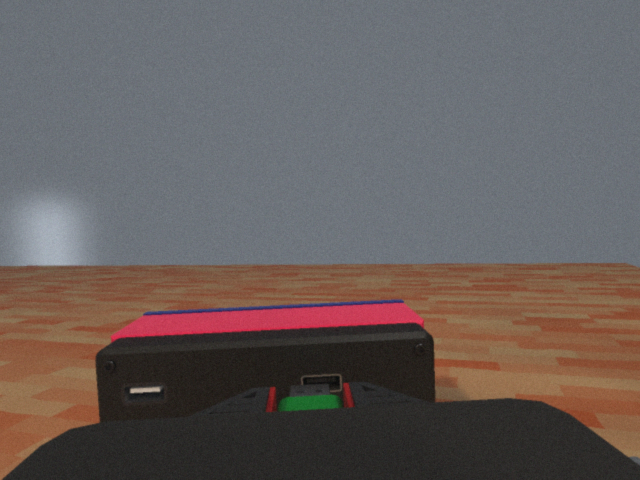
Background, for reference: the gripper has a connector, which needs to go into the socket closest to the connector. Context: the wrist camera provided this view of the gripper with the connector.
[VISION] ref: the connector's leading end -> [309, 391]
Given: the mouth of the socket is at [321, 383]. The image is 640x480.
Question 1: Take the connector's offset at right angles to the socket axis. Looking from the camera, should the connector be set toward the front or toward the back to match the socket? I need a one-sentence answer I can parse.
It should be set toward the back.
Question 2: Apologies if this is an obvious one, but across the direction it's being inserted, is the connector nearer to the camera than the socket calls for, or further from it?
nearer
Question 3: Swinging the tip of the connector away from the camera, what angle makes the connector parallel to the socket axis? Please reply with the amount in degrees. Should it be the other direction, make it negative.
0
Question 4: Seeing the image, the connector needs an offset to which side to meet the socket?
The right
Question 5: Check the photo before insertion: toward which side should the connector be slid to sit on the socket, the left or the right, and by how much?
The right, 4.0 mm
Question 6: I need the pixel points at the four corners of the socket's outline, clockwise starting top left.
[302, 377], [339, 375], [340, 389], [303, 392]
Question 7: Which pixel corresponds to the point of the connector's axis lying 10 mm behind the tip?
[310, 405]
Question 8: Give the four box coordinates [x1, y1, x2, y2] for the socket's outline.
[302, 375, 340, 392]
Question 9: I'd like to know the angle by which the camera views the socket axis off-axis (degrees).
22 degrees
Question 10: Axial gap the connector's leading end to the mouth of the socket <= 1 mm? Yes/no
no
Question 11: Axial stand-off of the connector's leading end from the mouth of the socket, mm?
11.1 mm
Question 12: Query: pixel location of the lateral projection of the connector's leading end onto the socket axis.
[323, 397]
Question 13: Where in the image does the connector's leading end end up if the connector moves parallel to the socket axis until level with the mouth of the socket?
[309, 377]
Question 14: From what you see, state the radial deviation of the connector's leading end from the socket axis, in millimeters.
4.7 mm
